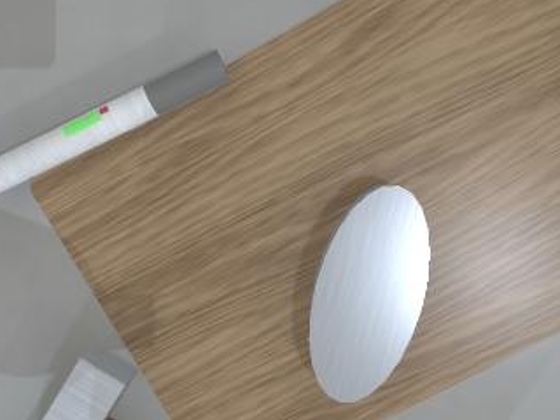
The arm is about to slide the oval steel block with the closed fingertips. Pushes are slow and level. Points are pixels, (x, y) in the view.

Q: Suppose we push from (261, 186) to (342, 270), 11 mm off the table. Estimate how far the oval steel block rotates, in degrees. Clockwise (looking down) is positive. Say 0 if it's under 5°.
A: 0
